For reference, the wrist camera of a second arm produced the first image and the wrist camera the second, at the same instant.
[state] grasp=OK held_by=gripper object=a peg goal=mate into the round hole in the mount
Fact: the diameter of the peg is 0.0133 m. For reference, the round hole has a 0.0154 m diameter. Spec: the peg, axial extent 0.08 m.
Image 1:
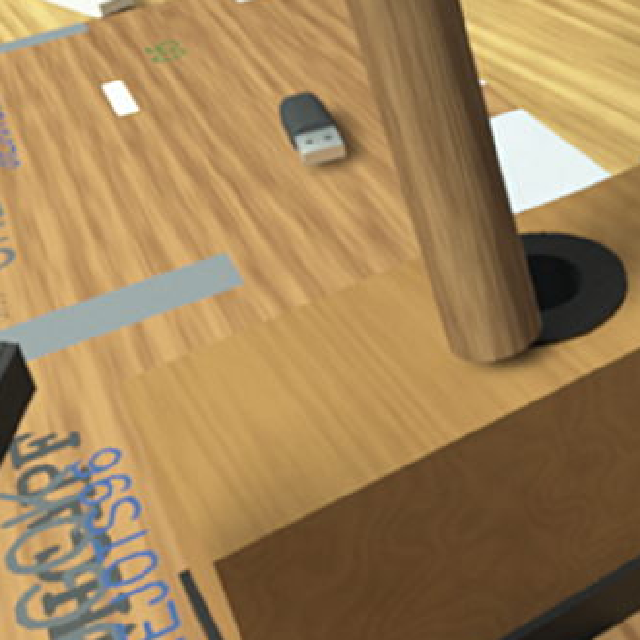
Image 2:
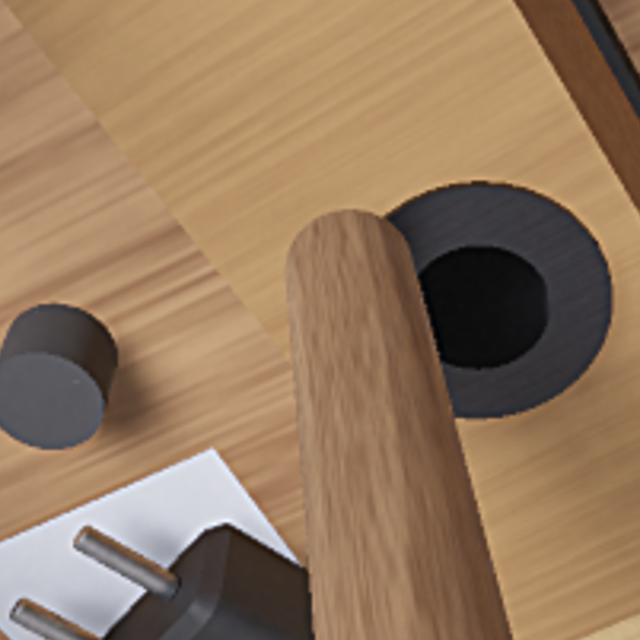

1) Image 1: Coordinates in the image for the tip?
(495, 334)
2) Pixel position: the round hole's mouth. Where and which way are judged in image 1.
(532, 282)
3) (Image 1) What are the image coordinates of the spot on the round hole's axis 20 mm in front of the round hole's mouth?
(519, 166)
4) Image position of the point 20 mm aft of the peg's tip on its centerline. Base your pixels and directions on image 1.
(460, 208)
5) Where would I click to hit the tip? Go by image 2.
(349, 270)
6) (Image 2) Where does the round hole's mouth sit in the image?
(478, 309)
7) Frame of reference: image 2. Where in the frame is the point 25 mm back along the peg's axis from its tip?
(367, 375)
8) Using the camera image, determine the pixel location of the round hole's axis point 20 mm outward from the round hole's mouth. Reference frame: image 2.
(484, 415)
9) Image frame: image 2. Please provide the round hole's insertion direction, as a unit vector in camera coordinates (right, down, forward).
[0.00, -0.63, 0.78]
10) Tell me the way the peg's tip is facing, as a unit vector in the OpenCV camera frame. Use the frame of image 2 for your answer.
[-0.11, -0.53, 0.84]
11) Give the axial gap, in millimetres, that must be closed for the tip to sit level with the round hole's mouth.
1.2 mm
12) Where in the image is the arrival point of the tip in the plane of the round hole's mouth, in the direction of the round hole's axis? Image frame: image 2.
(349, 264)
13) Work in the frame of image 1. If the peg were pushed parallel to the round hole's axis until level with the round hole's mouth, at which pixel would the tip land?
(496, 341)
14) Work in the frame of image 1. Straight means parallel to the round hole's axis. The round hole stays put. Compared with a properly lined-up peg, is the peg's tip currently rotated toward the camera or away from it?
The tip is rotated 6.5° toward the camera.
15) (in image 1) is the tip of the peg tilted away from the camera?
no
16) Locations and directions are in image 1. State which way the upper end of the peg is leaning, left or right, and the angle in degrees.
Left, 6.7 degrees
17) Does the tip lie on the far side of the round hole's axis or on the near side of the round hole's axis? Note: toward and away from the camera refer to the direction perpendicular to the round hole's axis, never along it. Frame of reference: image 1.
Near side
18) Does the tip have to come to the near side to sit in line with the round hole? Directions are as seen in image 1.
No
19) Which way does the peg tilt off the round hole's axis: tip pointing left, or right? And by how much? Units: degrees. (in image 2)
Left, 6.0 degrees
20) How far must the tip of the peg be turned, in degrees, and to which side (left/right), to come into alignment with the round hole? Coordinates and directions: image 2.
6.0 degrees, right
